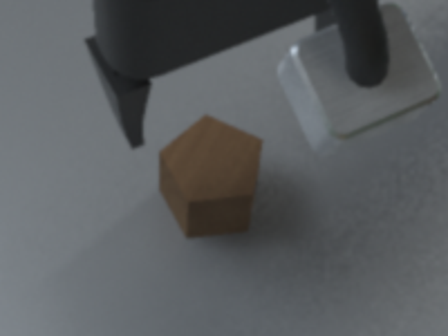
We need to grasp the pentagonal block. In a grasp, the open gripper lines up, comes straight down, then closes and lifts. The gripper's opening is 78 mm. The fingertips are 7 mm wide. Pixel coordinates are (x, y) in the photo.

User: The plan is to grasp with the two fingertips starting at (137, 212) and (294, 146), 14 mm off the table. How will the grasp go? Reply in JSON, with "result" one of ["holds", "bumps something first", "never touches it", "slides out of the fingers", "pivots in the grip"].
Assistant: {"result": "holds"}
